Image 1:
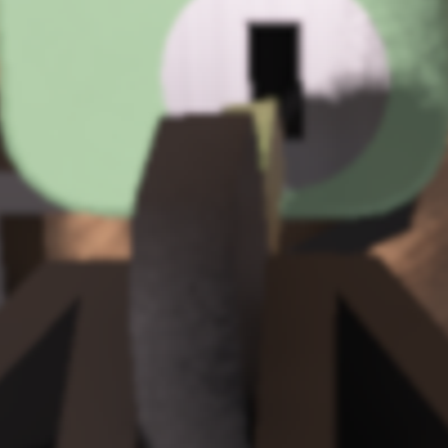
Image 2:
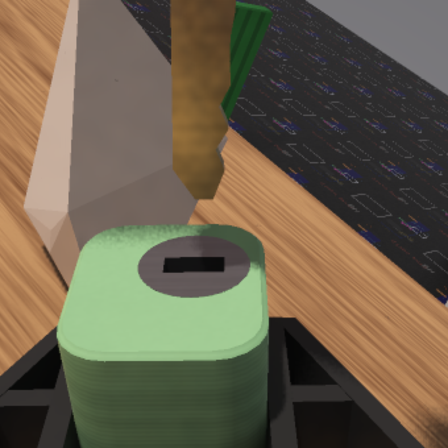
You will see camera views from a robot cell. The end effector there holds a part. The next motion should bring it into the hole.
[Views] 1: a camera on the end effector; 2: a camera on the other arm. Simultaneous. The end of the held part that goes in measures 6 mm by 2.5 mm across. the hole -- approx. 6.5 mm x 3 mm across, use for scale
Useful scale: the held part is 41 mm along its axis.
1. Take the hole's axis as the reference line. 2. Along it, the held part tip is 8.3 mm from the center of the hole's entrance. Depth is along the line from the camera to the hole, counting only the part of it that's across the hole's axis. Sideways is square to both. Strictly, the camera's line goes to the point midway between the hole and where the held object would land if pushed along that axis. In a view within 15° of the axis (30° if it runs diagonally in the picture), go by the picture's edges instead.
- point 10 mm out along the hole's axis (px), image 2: (189, 179)
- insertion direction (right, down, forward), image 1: [0.06, -0.28, 0.96]
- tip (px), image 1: (257, 144)
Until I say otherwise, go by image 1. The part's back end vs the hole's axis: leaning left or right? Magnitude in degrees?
right, 5°
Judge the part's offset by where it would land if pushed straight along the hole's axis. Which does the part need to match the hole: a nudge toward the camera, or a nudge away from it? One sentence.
It needs a nudge toward the camera.
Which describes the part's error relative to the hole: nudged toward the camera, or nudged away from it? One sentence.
It's nudged away from the camera.
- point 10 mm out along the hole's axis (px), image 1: (249, 126)
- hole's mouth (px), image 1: (275, 80)
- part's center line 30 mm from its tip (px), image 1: (220, 376)
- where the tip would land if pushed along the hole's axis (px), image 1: (277, 105)
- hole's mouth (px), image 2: (194, 264)
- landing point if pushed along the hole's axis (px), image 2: (206, 264)
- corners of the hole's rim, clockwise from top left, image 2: (164, 257), (224, 257), (224, 272), (162, 273)
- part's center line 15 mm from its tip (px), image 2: (205, 34)
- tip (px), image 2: (204, 194)
